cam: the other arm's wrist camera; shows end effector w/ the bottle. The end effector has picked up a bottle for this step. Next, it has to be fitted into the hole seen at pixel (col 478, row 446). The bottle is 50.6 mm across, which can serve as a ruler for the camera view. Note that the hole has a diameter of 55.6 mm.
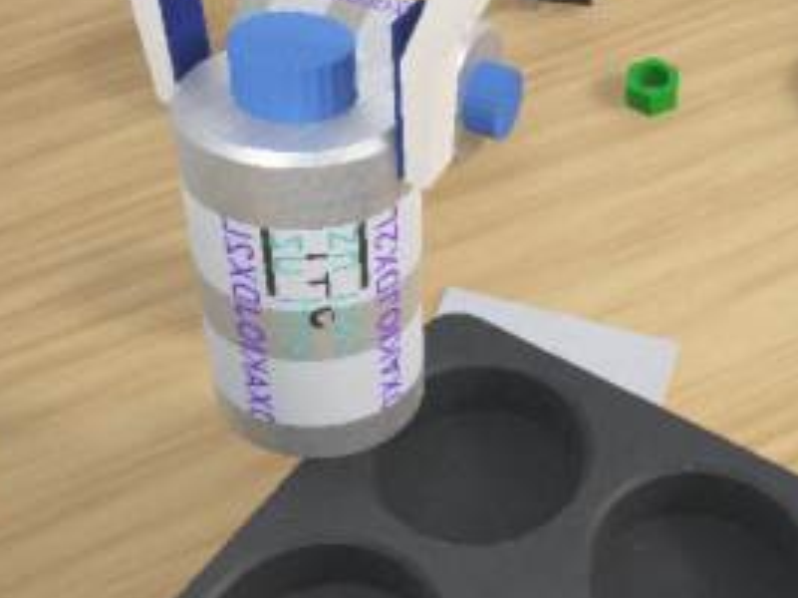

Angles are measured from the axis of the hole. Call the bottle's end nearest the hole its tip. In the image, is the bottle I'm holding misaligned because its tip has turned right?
No

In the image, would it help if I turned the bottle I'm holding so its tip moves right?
Yes

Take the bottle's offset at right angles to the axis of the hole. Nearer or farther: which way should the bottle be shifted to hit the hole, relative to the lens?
Nearer

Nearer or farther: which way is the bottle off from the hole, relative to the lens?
Farther

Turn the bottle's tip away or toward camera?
away

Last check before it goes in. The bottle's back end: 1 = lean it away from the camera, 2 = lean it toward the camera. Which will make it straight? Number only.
2

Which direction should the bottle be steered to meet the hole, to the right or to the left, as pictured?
It should be steered to the right.
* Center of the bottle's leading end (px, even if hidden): [322, 393]
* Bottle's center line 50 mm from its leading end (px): [307, 230]
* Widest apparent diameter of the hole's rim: 220 px
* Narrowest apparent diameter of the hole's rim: 179 px
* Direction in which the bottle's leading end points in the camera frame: [-0.11, 0.73, 0.68]
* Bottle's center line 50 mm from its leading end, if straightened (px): [291, 256]
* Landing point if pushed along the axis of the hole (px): [324, 403]
